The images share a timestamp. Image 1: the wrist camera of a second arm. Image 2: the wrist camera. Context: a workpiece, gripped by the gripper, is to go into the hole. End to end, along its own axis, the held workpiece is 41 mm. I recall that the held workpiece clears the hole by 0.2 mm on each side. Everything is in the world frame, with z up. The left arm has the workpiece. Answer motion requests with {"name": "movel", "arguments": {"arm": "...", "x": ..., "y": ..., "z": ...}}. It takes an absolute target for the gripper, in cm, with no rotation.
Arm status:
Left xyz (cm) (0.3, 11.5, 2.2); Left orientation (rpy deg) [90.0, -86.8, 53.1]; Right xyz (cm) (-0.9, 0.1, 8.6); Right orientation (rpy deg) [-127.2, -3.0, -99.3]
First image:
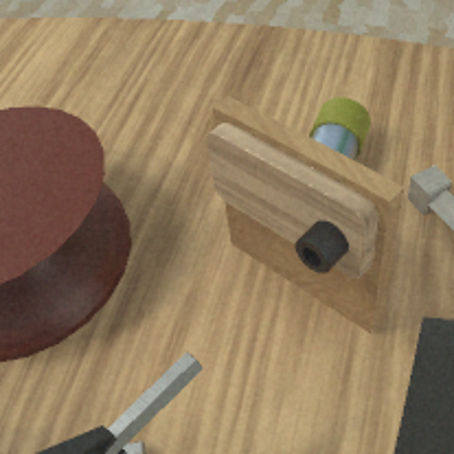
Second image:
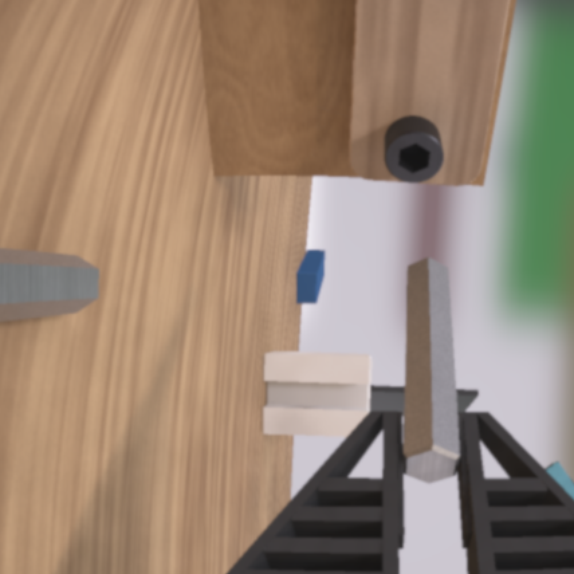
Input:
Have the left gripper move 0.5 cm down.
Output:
{"name": "movel", "arguments": {"arm": "left", "x": 0.3, "y": 11.5, "z": 1.7}}
